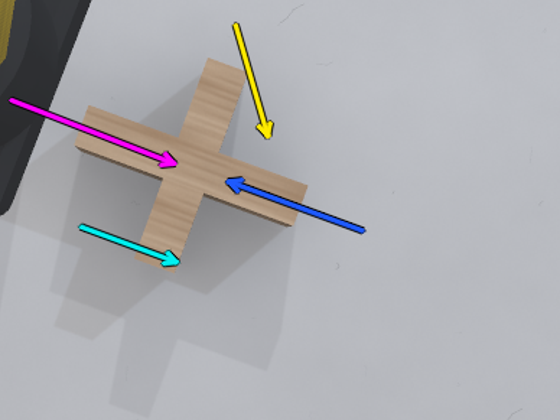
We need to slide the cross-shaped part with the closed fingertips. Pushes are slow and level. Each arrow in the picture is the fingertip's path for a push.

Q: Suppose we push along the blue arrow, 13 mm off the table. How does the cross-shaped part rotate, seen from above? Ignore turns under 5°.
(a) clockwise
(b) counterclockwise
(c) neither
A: c
